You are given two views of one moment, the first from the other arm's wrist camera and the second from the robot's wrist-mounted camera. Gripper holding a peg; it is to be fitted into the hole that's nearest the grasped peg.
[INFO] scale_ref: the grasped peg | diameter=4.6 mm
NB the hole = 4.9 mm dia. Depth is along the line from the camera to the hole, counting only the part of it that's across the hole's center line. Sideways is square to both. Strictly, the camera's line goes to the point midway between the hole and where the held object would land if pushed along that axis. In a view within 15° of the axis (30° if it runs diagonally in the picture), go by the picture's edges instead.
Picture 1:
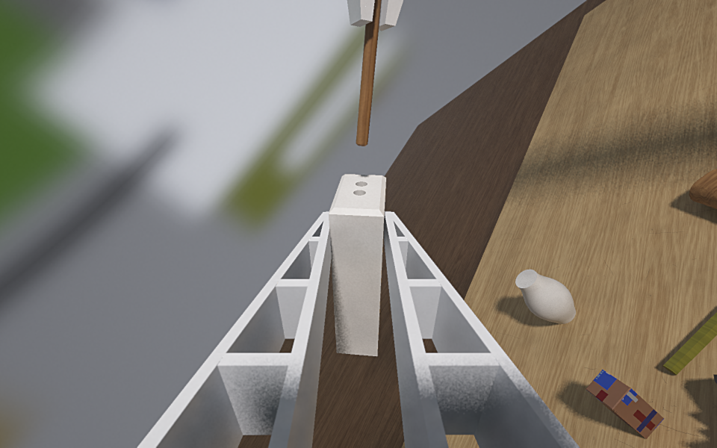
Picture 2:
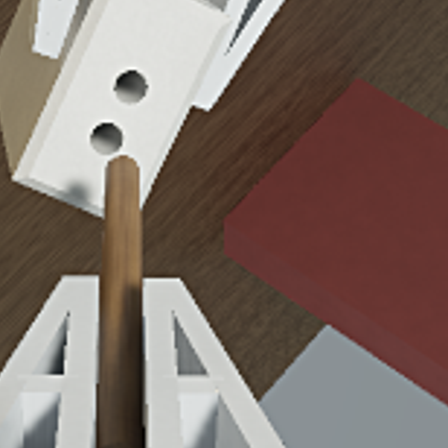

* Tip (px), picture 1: (361, 145)
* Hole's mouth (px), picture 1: (361, 184)
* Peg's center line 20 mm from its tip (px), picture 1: (366, 88)
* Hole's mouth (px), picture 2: (106, 139)
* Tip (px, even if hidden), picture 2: (122, 169)
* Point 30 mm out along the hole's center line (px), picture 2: (138, 200)
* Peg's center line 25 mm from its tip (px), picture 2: (121, 257)
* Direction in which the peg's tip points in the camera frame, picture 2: [0.02, -0.52, 0.85]
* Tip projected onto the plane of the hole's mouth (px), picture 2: (106, 139)
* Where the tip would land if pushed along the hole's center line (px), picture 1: (361, 184)
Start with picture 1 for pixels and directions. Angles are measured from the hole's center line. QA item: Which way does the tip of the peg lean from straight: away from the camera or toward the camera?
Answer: The tip leans 10° toward the camera.
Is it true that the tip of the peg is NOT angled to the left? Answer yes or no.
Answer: no
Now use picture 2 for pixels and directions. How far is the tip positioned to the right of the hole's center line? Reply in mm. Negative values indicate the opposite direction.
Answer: 0.0
